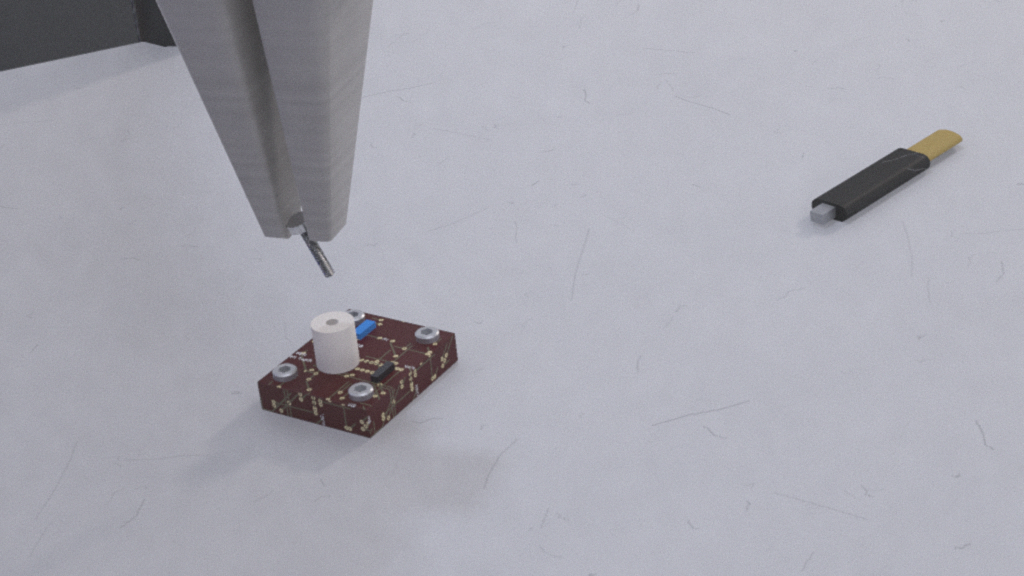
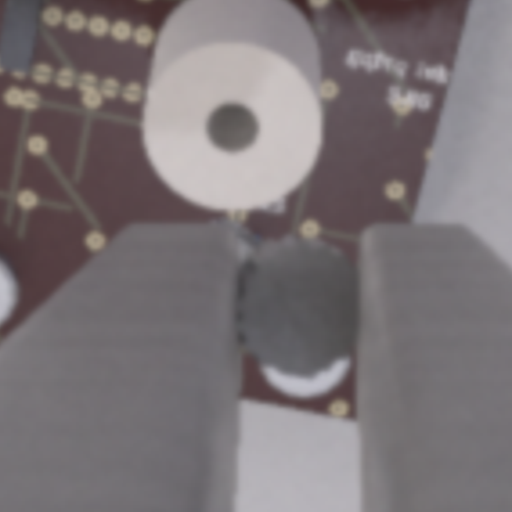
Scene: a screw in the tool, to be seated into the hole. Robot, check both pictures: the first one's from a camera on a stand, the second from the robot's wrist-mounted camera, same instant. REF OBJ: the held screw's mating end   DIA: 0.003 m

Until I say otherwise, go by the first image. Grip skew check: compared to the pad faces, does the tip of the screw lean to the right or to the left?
right
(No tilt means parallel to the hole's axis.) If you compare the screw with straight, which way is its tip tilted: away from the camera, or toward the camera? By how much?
Away from the camera, 4 degrees
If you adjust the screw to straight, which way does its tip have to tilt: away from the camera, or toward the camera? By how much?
Toward the camera, 4 degrees
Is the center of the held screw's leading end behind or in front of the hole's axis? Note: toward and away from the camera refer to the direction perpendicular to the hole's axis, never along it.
behind
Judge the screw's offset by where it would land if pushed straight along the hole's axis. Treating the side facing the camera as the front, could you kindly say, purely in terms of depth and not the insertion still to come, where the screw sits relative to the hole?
Behind it
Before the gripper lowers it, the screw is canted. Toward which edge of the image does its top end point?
Left
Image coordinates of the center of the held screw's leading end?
(329, 274)
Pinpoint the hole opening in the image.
(332, 322)
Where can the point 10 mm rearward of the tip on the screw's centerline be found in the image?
(313, 246)
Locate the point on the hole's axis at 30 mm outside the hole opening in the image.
(317, 222)
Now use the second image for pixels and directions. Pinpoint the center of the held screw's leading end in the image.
(223, 242)
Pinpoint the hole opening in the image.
(232, 127)
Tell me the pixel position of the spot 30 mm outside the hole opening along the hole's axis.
(216, 328)
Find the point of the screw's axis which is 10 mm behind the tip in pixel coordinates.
(262, 275)
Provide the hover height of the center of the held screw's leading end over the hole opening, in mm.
13.3
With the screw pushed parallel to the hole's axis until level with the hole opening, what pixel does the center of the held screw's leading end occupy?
(229, 160)
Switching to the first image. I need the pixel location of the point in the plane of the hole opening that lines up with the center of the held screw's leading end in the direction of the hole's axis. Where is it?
(336, 317)
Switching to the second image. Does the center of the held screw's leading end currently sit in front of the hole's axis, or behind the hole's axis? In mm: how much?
2.3 mm behind
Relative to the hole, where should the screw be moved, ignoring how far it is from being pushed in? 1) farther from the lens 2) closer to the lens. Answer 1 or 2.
2
